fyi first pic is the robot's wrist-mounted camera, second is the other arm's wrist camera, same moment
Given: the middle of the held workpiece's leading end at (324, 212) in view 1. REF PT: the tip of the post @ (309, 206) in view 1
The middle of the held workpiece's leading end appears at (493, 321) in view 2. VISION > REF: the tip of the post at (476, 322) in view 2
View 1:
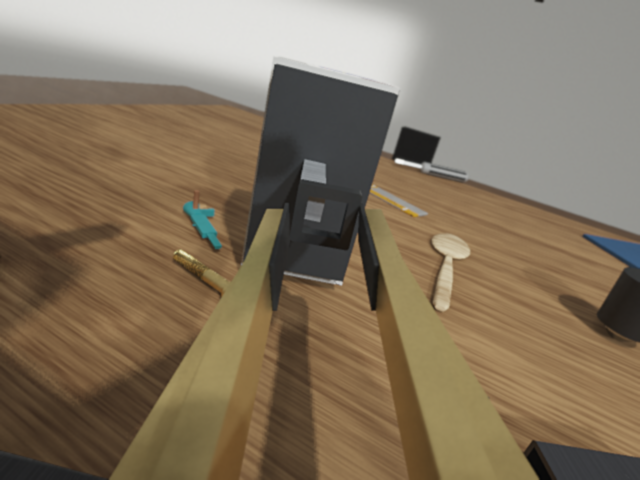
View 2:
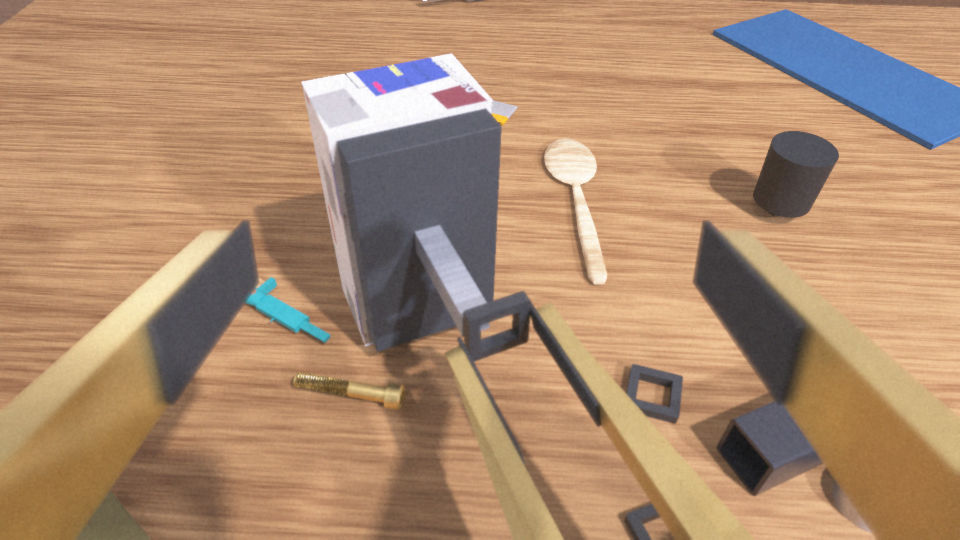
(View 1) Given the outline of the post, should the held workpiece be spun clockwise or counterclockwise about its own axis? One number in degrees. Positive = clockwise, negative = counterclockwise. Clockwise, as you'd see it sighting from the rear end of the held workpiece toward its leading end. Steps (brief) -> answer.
Across its leading end, its midline runs from (294, 207) to (354, 218)
Matched to the post, that would run from (295, 206) to (354, 219)
So it's rolled about 2° counterclockwise
Answer: 2
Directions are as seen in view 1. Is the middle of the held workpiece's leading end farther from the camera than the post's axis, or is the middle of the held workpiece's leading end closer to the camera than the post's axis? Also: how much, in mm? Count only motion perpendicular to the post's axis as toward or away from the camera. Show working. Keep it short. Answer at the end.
View 1: leading end at (324, 212), post at (309, 206)
View 2: leading end at (493, 321), post at (476, 322)
Let g be the gap along the axis, d the offset away from view 1's camera, and s the offset to the right in view 1
s ≈ 5.0 mm
In view 1 it looks 1.4 mm out along the axis: 0.36 g + 0.93 d - 0.05 s = 1.4
In view 2 it looks 2.2 mm out along the axis: 0.81 g + 0.58 d + 0.1 s = 2.2
Solving: g = 1.1 mm, d = 1.3 mm
Answer: 1.3 mm farther
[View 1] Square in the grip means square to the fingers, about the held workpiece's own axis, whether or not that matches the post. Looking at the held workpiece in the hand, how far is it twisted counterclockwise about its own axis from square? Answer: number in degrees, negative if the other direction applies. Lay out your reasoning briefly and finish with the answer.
Across its leading end, its midline runs from (294, 207) to (354, 218)
Square in the fingers, that would run from (294, 212) to (355, 212)
So it's rolled about 11° clockwise
Answer: -11
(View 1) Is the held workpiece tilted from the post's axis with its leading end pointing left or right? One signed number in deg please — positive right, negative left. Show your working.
Leading end at (324, 212)
10 mm back along its center line: (324, 225)
If it were straight, that would be at (324, 225)
The difference has a component of 0.0 px right
At about 3.4 px/mm, that's 0.0 / 3.4 = 0.0 mm
Its rear end leans asin(0.0 / 10) = 0° that way
Answer: 0
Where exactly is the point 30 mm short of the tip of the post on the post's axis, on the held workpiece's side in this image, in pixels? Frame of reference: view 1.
(305, 250)
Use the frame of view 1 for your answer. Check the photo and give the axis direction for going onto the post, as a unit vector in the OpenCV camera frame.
[0.00, -0.43, 0.90]
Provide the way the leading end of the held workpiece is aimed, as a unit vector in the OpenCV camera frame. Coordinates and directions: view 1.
[0.00, -0.43, 0.90]
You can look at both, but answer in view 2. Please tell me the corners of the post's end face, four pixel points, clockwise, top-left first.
(462, 317), (490, 308), (489, 328), (462, 337)
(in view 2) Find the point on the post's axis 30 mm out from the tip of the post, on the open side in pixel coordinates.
(521, 403)
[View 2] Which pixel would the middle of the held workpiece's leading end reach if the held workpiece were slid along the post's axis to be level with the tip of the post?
(492, 318)
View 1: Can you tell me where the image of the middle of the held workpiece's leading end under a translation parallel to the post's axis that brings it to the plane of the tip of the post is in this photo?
(324, 211)
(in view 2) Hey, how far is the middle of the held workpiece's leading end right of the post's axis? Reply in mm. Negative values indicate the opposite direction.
4.7
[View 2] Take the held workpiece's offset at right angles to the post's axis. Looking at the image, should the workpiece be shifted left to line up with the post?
Yes
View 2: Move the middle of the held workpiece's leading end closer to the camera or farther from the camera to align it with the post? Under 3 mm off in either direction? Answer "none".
none
